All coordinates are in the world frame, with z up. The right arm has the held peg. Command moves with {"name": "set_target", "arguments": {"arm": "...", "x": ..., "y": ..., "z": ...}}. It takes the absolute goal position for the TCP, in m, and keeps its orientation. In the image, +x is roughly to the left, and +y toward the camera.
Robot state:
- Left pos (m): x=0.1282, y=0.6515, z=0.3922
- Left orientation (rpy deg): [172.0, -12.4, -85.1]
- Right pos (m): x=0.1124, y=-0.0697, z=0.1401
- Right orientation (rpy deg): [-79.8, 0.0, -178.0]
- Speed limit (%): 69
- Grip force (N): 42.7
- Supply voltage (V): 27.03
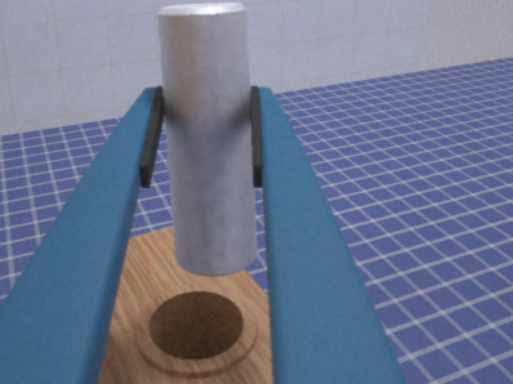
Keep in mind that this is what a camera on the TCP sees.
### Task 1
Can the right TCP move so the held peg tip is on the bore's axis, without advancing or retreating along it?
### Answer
{"name": "set_target", "arguments": {"arm": "right", "x": 0.1198, "y": -0.0684, "z": 0.1401}}

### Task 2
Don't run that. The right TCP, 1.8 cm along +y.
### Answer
{"name": "set_target", "arguments": {"arm": "right", "x": 0.1124, "y": -0.0517, "z": 0.1401}}
